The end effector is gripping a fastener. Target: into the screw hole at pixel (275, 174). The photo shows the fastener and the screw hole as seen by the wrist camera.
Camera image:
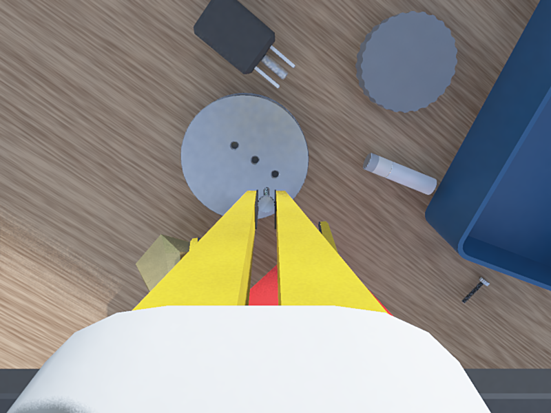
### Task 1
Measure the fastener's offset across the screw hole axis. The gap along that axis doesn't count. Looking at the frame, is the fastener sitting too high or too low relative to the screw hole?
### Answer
Too high
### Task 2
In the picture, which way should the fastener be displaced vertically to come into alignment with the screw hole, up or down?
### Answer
Down
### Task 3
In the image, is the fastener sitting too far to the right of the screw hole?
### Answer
No
